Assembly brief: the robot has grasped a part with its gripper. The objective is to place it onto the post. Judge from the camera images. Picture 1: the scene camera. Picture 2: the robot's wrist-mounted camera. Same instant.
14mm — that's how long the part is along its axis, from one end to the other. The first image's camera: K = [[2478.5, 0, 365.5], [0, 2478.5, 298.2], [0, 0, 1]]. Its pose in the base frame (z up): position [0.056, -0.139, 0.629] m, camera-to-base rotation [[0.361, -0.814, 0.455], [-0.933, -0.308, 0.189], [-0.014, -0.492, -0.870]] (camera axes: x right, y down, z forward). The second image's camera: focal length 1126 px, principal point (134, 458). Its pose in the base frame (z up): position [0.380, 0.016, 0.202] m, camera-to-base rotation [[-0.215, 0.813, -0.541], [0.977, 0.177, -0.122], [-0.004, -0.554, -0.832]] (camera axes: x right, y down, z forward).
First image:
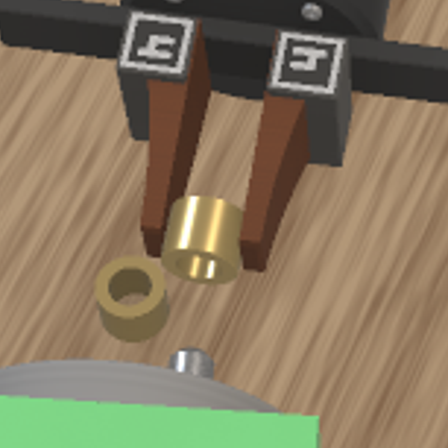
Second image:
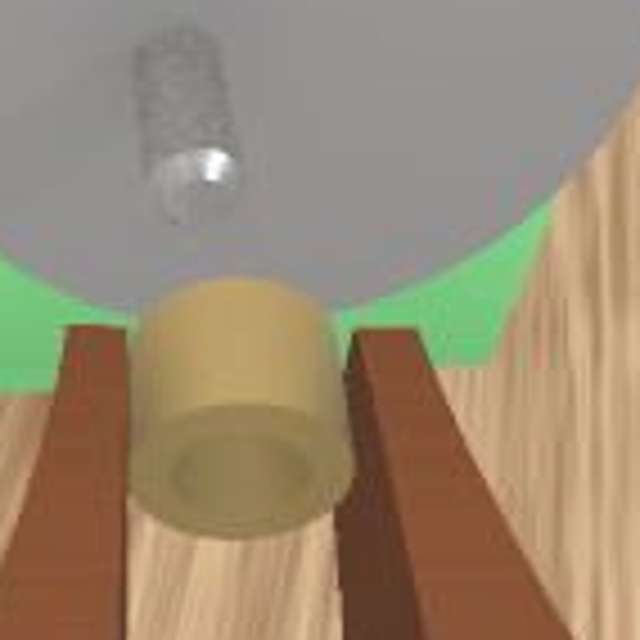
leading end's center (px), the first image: (199, 267)
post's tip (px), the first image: (192, 354)
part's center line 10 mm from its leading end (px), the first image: (207, 230)
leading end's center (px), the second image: (232, 352)
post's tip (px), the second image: (197, 203)
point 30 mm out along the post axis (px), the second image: (232, 441)
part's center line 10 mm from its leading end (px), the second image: (237, 437)
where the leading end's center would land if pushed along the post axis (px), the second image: (206, 184)
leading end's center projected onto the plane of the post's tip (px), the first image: (188, 348)

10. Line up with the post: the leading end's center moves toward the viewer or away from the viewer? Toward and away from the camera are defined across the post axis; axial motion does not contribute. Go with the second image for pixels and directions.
away

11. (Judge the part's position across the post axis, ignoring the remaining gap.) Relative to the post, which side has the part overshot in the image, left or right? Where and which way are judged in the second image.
Right

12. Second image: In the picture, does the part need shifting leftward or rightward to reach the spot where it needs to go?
It needs shifting leftward.

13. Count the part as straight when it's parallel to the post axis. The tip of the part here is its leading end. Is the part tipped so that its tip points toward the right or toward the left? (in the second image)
Its tip points toward the right.

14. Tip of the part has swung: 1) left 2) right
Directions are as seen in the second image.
2

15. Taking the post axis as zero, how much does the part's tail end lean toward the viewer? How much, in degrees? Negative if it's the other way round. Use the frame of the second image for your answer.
5

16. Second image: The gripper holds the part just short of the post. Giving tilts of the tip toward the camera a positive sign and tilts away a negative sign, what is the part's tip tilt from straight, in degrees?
-5°
